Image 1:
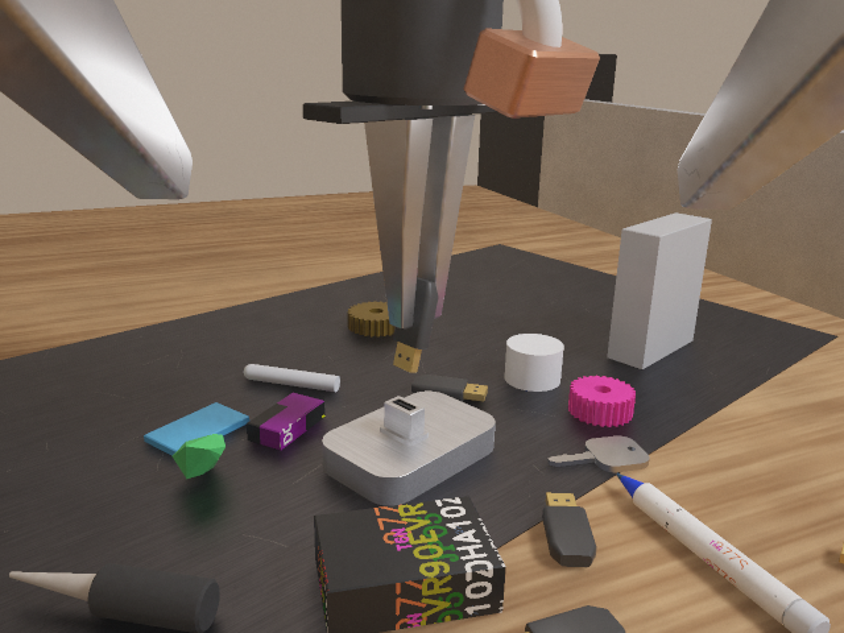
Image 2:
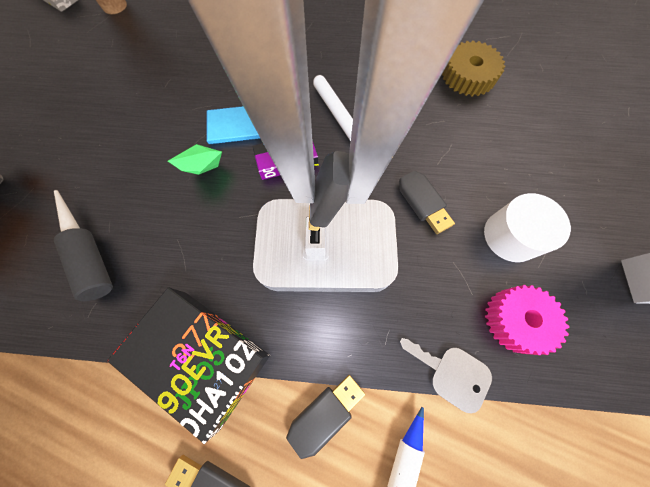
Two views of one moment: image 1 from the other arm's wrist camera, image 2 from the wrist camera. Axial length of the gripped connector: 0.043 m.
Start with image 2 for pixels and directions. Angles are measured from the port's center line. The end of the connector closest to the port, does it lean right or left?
It leans left.

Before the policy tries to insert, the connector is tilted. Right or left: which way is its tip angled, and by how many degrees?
Left, 15 degrees

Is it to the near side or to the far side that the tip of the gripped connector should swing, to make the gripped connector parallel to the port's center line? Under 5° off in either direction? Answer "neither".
neither

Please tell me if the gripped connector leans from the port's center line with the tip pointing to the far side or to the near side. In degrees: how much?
far side, 2°
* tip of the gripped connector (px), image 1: (404, 368)
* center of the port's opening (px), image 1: (404, 404)
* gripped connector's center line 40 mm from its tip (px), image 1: (422, 285)
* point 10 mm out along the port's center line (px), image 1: (404, 385)
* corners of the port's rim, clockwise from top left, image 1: (391, 402), (398, 398), (417, 407), (410, 411)
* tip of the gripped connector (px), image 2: (313, 218)
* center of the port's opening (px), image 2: (315, 232)
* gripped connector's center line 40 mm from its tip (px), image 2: (339, 172)
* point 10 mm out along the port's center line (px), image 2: (314, 225)
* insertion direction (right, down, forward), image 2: [0.01, 0.31, 0.95]
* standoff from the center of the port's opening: 19 mm
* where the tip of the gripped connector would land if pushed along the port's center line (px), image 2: (315, 232)
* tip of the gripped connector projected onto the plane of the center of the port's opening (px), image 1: (404, 404)

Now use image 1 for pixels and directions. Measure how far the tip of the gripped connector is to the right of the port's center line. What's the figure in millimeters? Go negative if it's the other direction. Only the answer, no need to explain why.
0
